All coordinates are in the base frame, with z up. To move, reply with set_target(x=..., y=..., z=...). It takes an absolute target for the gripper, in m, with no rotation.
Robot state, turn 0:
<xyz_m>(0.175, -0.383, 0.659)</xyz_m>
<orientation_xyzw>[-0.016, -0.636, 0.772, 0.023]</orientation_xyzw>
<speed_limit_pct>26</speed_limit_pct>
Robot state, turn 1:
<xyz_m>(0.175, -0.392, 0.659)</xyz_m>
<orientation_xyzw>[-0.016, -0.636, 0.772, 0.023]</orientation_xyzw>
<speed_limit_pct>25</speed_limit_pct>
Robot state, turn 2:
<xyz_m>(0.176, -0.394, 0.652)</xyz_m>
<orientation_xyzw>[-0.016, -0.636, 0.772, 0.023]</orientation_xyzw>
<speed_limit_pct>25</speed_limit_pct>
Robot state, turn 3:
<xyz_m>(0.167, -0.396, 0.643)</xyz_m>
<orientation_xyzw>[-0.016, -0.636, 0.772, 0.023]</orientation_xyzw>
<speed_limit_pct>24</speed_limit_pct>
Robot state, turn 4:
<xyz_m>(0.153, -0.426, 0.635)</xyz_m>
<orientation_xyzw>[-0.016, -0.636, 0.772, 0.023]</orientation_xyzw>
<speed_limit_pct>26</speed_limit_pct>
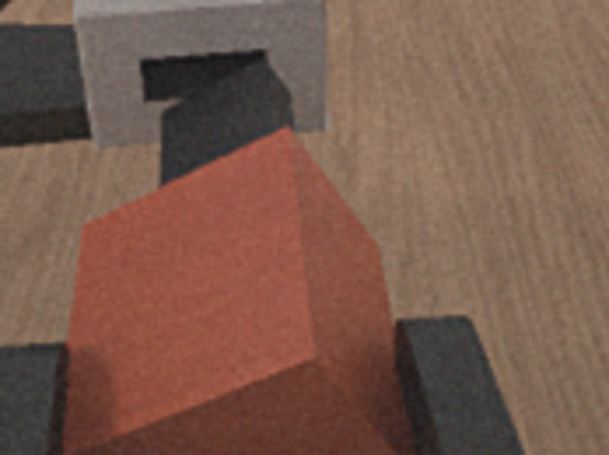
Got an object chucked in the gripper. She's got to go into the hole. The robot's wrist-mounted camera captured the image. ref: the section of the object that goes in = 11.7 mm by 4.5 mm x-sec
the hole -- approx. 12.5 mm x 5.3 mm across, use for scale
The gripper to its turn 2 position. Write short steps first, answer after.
Now at (0.153, -0.426, 0.635)
Move by (0.023, 0.032, 0.017)
x: 0.153 + 0.023 = 0.176
y: -0.426 + 0.032 = -0.394
z: 0.635 + 0.017 = 0.652
So: set_target(x=0.176, y=-0.394, z=0.652)
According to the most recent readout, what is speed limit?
26%
